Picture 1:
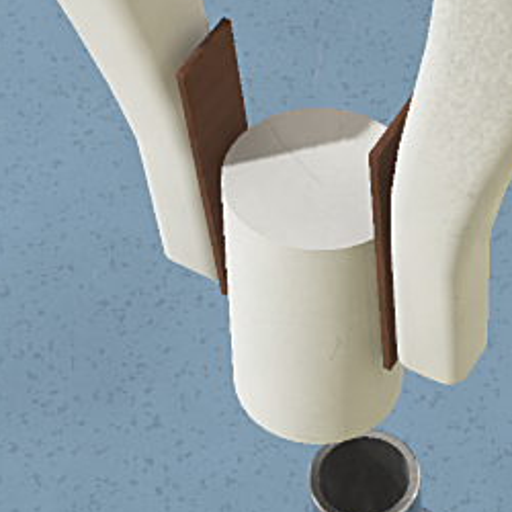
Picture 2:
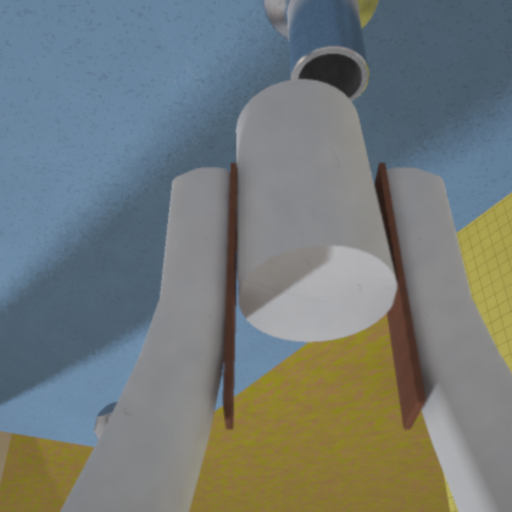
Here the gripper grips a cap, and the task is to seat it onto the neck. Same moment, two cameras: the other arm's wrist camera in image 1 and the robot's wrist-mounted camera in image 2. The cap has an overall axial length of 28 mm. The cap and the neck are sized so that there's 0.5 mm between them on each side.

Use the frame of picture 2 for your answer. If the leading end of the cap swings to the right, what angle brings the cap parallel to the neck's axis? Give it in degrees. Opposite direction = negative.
2
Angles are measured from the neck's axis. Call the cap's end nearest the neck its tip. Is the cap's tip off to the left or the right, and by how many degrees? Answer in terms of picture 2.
The left, 2°
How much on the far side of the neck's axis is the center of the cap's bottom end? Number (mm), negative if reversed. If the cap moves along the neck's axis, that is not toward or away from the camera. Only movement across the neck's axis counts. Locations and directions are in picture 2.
-2
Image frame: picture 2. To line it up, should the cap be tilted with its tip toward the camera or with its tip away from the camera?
Tilt it 5° with its tip toward the camera.
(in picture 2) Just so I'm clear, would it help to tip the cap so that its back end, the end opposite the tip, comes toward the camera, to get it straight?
No
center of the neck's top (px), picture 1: [363, 476]
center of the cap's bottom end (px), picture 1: [318, 376]
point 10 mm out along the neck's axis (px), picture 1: [358, 425]
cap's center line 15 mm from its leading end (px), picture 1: [318, 277]
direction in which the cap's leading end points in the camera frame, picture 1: [-0.03, 0.57, 0.82]
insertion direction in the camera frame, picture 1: [0.05, 0.51, 0.86]
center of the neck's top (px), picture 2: [329, 80]
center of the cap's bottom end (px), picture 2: [297, 130]
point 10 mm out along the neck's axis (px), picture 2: [335, 126]
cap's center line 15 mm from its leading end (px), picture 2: [306, 209]
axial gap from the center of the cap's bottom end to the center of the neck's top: 13 mm
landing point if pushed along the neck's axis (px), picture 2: [293, 71]
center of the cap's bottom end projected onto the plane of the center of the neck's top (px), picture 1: [326, 442]
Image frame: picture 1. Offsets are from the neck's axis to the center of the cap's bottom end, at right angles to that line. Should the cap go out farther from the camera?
No
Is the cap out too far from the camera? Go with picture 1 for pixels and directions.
Yes
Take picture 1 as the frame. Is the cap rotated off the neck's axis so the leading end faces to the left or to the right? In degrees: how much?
5° left
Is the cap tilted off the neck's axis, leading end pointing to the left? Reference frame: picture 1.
yes
